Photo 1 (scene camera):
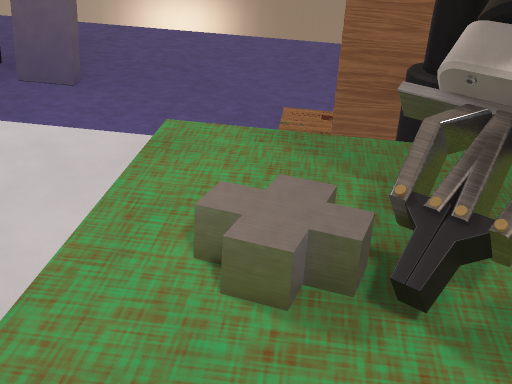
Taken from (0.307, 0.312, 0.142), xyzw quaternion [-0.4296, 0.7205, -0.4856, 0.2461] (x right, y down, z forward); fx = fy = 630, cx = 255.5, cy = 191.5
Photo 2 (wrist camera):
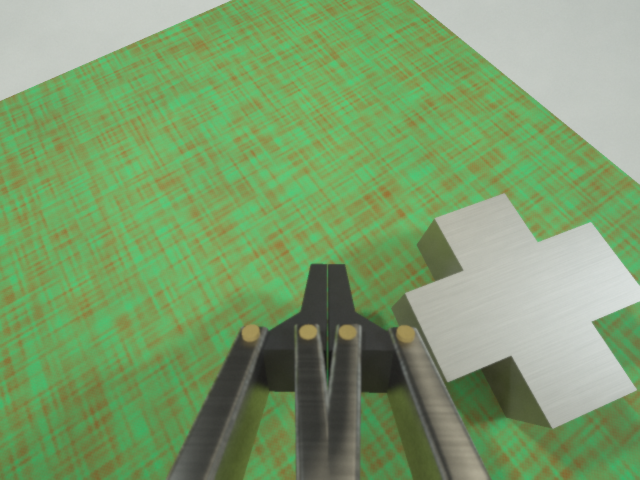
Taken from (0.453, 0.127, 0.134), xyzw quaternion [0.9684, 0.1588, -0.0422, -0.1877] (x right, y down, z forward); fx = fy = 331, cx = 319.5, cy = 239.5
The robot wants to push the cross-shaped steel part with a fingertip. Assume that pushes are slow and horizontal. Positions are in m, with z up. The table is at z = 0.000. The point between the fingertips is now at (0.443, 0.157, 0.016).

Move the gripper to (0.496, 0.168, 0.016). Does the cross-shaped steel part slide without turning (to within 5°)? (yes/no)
no
